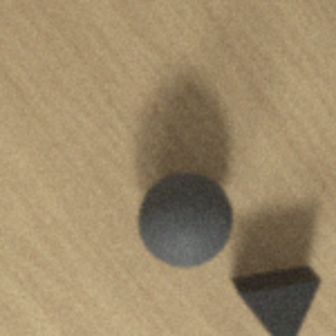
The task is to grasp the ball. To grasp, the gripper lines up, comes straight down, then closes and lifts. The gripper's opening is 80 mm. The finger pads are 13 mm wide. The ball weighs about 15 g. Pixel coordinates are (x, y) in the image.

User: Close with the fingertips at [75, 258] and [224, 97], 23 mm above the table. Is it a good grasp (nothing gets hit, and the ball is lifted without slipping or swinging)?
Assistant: No
